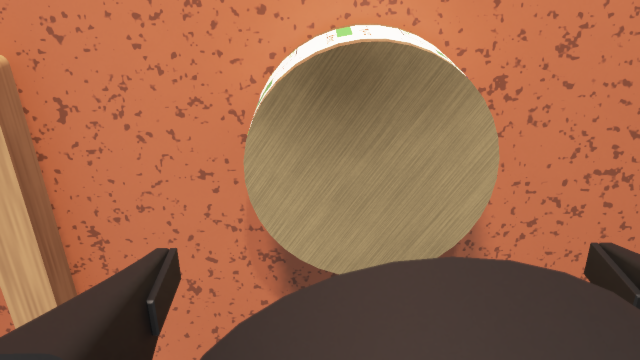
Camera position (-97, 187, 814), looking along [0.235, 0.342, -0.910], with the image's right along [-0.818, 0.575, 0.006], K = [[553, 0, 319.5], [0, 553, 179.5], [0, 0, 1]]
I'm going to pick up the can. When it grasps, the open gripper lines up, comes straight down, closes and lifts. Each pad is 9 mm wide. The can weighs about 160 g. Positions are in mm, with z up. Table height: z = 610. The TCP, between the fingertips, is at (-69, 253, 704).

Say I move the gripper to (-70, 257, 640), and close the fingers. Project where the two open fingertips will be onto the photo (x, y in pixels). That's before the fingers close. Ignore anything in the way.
(232, 165) and (511, 162)

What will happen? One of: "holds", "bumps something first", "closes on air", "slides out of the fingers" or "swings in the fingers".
holds
